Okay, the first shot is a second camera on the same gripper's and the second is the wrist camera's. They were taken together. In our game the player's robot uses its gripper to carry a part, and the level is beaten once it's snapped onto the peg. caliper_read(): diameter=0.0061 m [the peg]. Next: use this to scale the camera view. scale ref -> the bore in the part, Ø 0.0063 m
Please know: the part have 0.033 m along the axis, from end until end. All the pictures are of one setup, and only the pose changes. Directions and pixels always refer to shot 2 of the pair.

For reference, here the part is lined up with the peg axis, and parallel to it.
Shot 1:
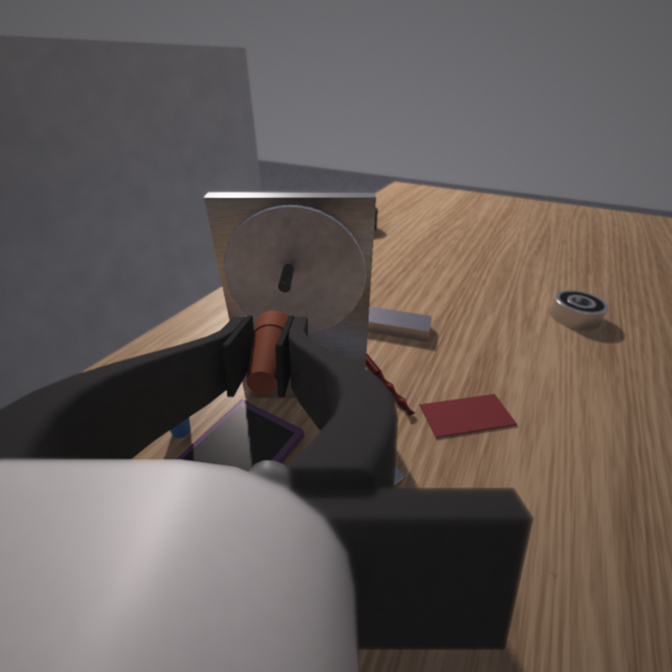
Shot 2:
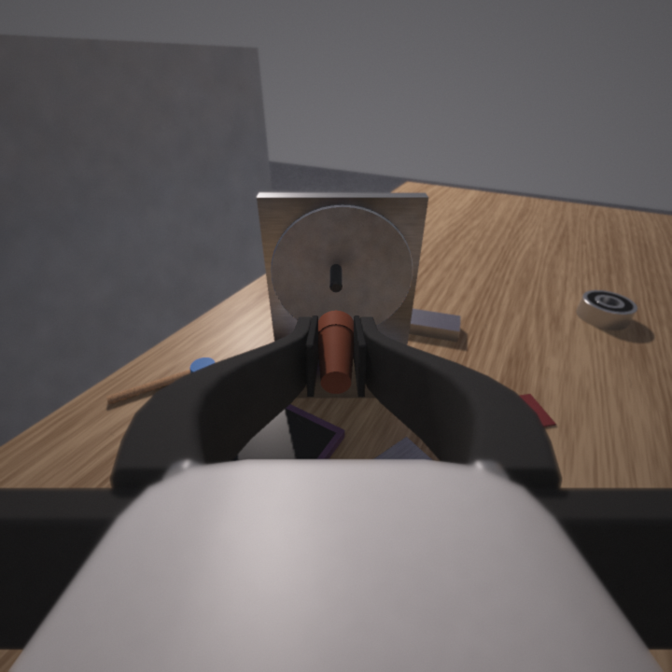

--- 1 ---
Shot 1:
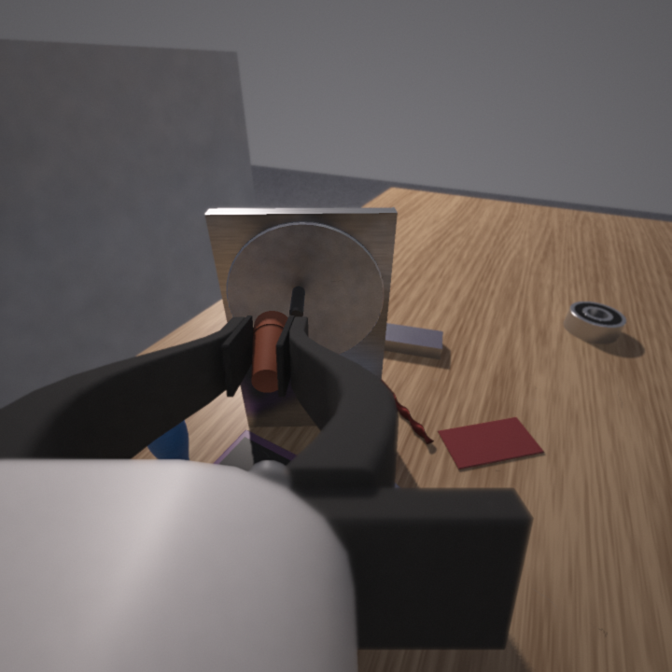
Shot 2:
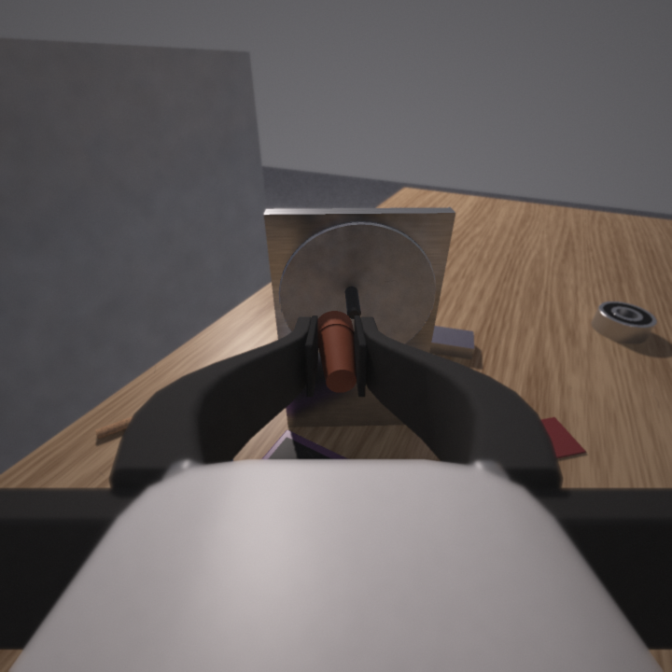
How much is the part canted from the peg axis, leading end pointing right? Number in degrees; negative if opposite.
-3
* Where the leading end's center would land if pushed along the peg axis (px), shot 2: (333, 315)
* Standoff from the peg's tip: 8.3 mm

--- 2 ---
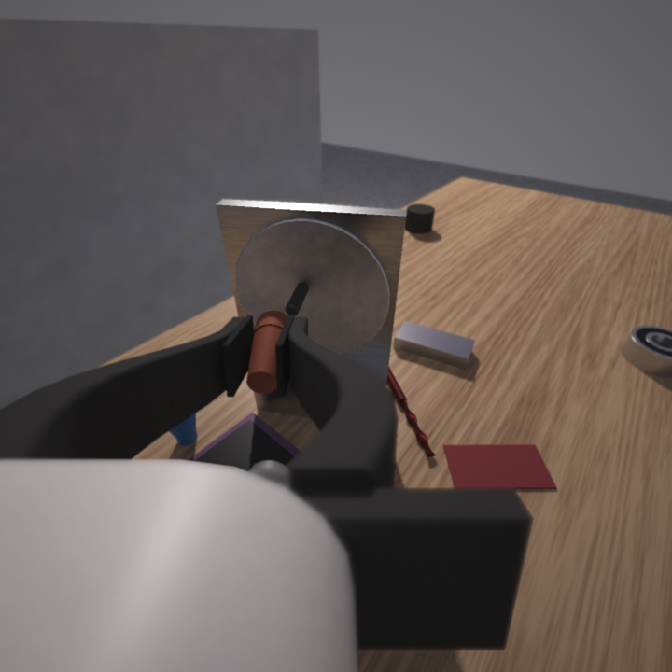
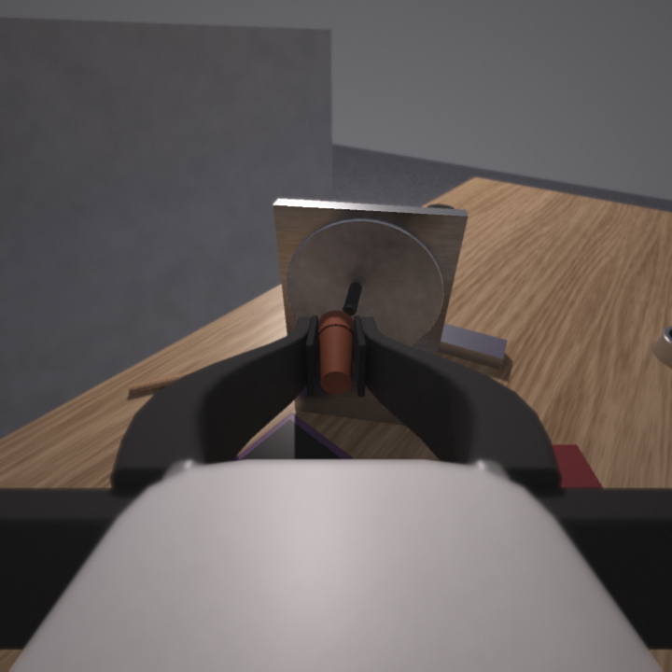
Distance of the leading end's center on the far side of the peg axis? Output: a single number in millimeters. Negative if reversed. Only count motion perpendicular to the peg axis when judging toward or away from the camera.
1.4
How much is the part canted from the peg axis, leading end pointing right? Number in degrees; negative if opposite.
-10
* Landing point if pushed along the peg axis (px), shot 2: (340, 311)
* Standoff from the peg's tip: 10.2 mm

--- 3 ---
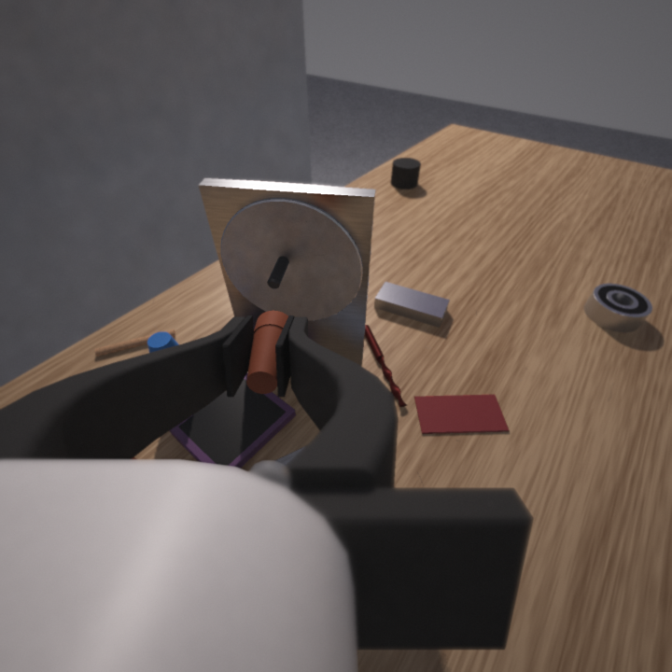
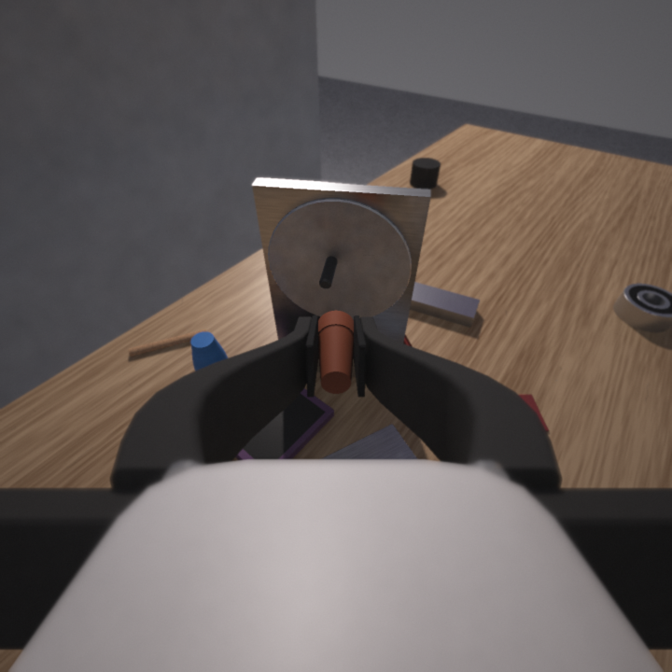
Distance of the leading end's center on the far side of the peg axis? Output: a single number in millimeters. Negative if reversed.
-6.0
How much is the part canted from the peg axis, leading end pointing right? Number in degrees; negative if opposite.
-7
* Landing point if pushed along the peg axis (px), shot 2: (346, 280)
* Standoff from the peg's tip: 30.5 mm

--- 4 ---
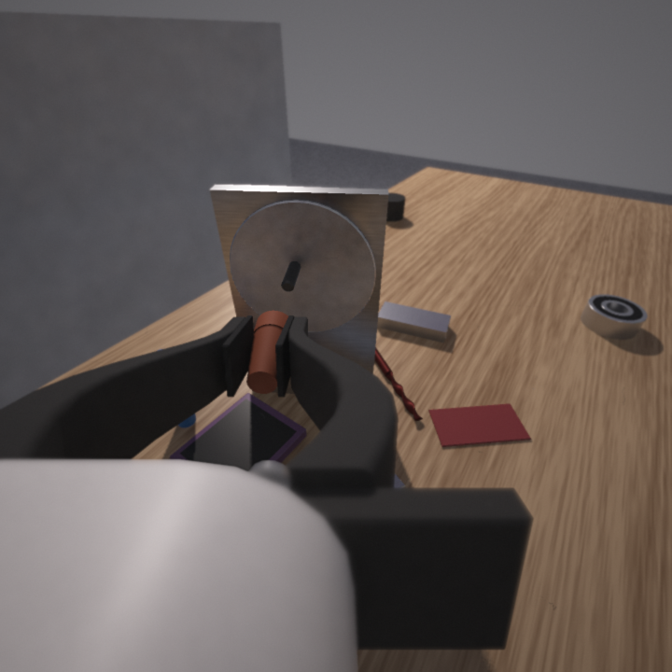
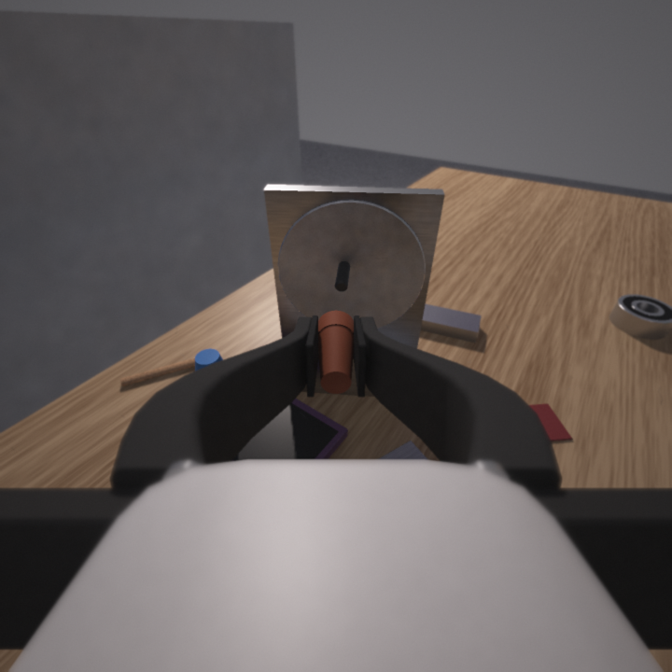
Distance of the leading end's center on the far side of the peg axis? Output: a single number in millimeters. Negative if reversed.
2.2
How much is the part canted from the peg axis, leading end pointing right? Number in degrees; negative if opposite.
-5
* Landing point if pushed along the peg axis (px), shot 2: (341, 291)
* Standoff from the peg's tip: 26.5 mm

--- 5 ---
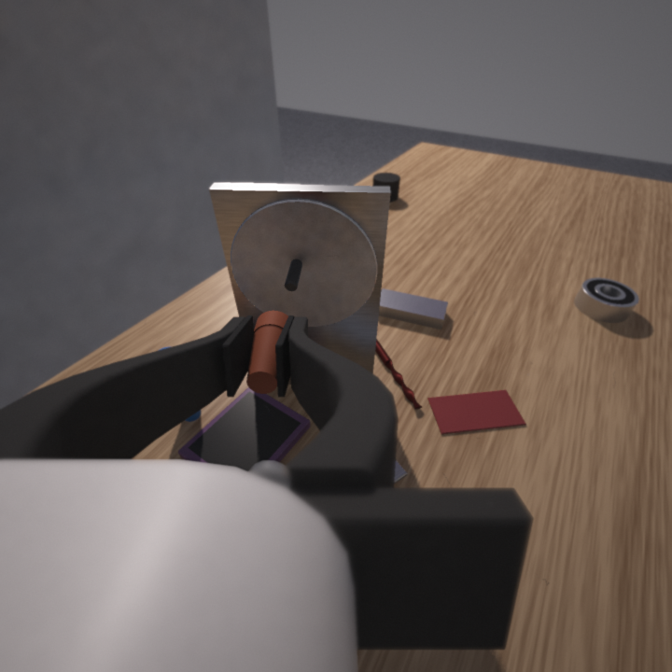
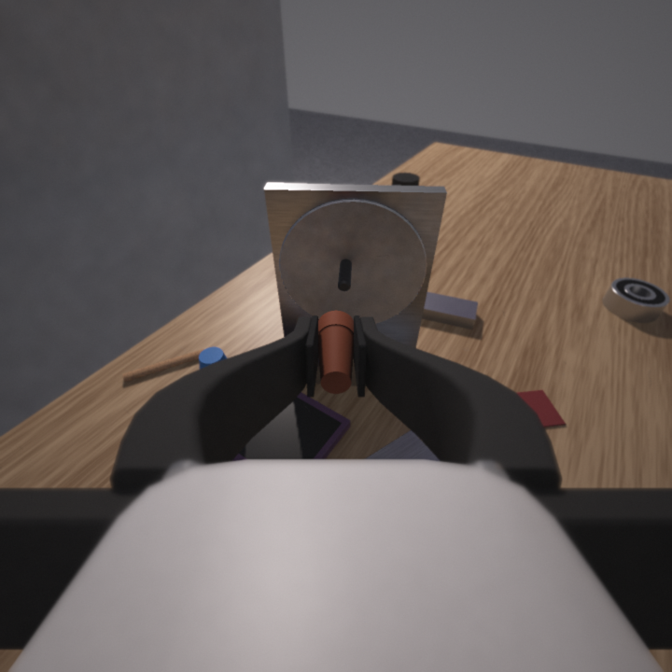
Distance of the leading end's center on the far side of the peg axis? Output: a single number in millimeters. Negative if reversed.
-0.1
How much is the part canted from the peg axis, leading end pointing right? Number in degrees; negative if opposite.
-3
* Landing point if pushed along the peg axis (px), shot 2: (339, 286)
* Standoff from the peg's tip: 27.5 mm
